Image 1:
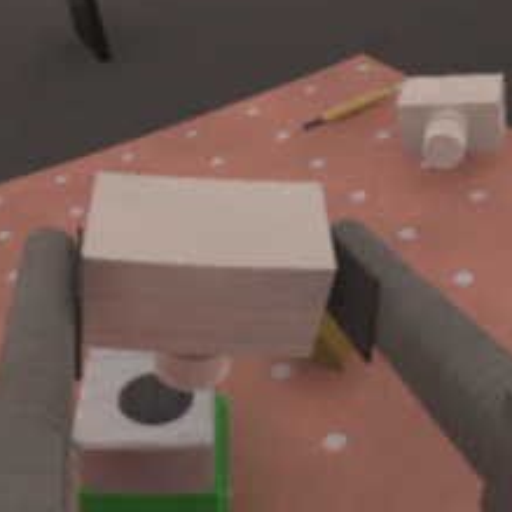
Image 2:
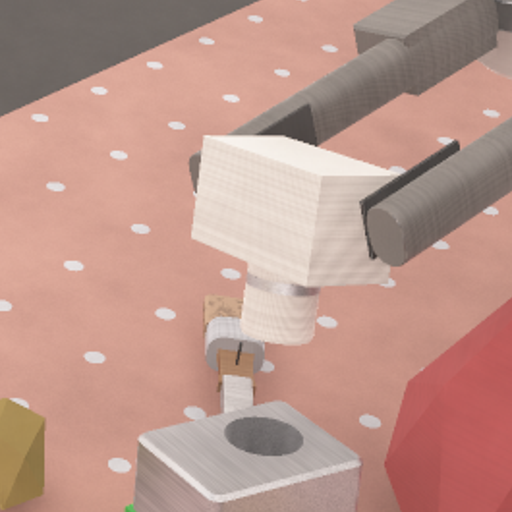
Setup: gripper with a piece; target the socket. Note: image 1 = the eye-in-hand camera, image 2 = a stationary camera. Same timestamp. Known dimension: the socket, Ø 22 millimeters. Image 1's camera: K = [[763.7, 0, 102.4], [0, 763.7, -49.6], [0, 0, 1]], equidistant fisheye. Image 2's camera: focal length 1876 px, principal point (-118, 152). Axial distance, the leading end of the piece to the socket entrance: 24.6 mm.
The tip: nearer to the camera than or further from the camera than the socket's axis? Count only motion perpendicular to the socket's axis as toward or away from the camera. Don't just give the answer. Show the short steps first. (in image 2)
Image 2: tip at (276, 334), socket at (263, 436)
Image 1: tip at (190, 362), socket at (155, 398)
Let g be the gap along the axis, d the offset away from image 2's camera, and s the offset to the right in image 2
s ≈ 0.5 mm
In image 2 it looks 28.7 mm out along the axis: 0.88 g + 0.48 d = 28.7
In image 1 it looks 8.6 mm out along the axis: 0.68 g - 0.53 d - 0.5 s = 8.6
Solving: g = 24.5 mm, d = 14.8 mm
So: Further

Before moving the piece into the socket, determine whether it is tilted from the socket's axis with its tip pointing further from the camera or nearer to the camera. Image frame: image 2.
Nearer
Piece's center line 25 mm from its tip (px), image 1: (199, 301)
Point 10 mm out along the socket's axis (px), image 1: (153, 375)
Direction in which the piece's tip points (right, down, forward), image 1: [-0.01, 0.92, 0.38]
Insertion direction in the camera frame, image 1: [0.10, 0.97, 0.23]
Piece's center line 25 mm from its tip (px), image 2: (288, 248)
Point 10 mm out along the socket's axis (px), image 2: (267, 404)
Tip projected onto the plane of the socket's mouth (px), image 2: (268, 411)
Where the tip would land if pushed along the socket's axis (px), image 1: (193, 422)

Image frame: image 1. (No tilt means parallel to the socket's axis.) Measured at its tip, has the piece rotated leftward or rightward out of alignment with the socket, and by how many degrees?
Leftward, 6°

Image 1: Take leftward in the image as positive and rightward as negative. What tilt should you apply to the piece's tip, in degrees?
-6°
